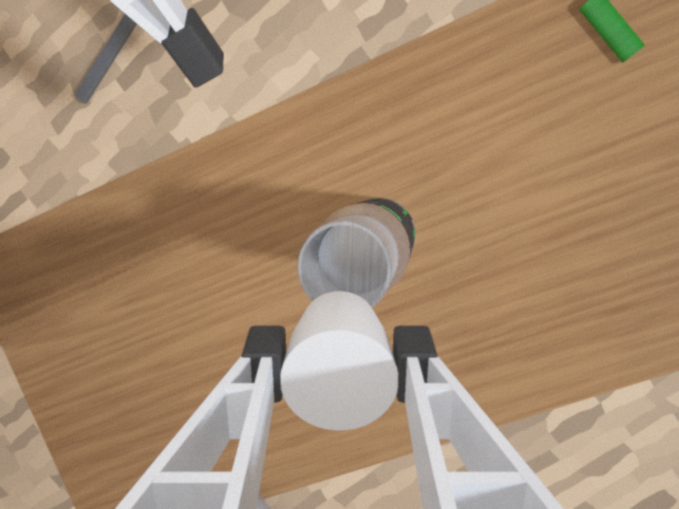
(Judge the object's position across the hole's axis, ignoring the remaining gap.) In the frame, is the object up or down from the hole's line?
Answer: It's down from the line in the frame.
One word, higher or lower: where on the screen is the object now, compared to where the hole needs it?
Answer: lower
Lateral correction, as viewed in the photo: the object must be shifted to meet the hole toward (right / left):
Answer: Left
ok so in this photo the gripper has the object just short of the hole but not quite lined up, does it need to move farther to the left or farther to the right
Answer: farther to the left
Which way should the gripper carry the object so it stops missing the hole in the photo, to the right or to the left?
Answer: It should carry it to the left.
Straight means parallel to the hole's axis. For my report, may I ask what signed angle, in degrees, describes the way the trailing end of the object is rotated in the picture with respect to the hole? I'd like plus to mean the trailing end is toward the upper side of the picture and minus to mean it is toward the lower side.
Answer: -14°
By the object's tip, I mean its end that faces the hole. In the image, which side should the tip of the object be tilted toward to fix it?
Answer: Right
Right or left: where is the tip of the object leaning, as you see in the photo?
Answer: left
